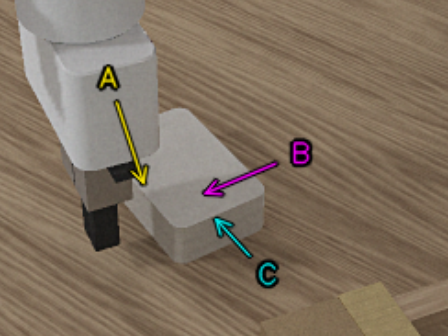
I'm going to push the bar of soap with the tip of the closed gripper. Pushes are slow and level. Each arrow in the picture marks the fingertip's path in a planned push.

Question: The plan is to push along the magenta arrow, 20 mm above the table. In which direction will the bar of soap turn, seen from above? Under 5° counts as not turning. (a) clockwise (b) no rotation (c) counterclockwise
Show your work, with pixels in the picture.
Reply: The push goes from [275, 163] to [205, 193].
In the picture, it goes mostly left.
The center of mass is at [181, 182]. Projected to the push's height, it's at [181, 174].
The push's line passes below the center of mass.
Pushing left, below the center of mass, turns it clockwise.
Answer: a
